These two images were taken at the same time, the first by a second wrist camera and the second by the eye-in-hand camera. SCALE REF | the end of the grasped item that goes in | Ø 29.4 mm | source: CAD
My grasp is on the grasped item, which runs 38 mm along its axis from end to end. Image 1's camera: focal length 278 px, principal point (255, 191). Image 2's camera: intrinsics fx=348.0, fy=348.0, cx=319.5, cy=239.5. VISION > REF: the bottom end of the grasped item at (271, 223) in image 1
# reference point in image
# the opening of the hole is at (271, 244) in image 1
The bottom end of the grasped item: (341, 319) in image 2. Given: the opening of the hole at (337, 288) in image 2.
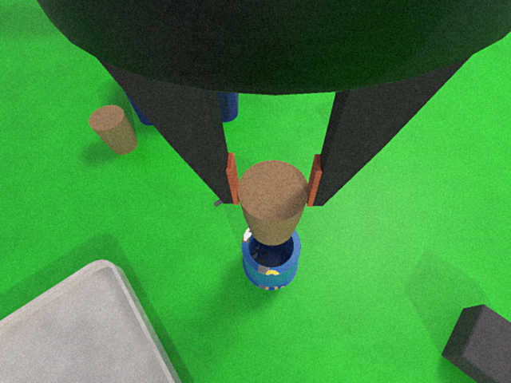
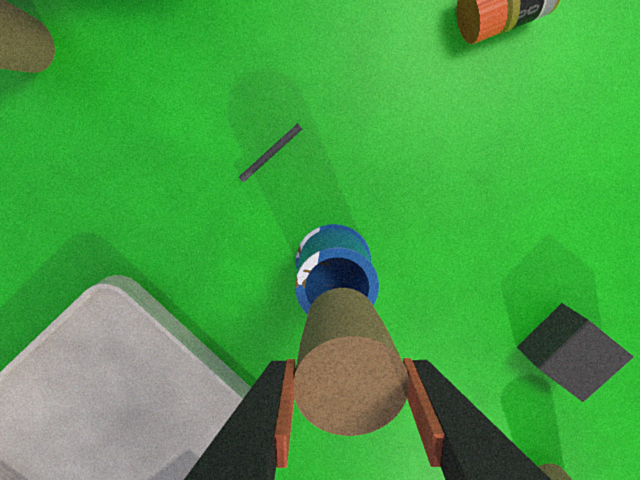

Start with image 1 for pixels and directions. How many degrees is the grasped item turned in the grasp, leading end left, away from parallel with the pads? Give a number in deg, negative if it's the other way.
0

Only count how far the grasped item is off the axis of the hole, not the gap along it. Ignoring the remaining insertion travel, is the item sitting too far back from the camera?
Yes.

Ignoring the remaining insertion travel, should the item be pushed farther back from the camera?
No.
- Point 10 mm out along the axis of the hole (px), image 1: (271, 239)
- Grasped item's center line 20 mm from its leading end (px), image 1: (272, 207)
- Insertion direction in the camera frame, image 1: [0.04, 0.49, 0.87]
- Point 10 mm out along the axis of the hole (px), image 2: (338, 297)
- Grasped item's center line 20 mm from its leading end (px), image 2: (345, 350)
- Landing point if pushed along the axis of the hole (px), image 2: (337, 285)
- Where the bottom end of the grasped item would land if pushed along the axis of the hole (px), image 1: (271, 243)

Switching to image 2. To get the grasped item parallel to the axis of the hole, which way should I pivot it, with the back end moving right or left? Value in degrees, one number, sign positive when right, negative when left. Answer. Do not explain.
0
